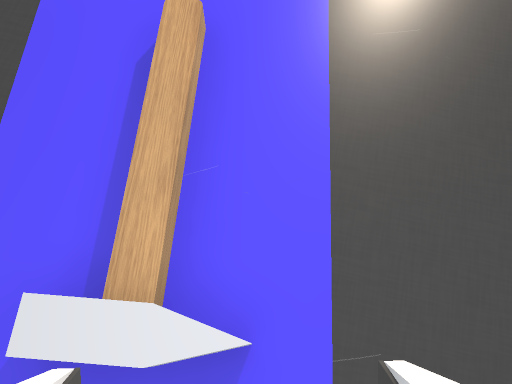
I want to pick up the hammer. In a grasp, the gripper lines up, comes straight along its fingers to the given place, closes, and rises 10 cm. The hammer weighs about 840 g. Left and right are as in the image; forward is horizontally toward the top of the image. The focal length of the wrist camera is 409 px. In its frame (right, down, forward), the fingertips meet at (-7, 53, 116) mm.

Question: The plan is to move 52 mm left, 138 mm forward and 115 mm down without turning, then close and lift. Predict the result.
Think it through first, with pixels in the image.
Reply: Open fingertips: (101, 141) and (227, 140)
Their height above the table: 12 mm
Way in: clear.
The fingers overlap it by 15 mm from their tips.
Width at the pads: 29 mm
Once gripped, the pads press on it about 5° from head-on.
Weight: about 840 g
Center of mass: (124, 308)
That's more twist than the pads can resist.
Answer: It swings in the fingers, since they grip too far from its center of mass.
